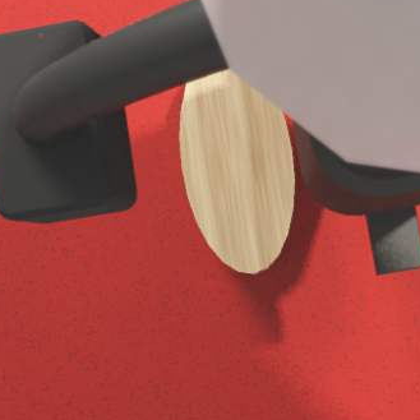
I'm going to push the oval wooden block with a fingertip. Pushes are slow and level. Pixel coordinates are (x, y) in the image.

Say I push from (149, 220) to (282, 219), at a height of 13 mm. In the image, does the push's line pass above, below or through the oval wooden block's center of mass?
Below it

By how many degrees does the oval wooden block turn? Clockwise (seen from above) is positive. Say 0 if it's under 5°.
-47
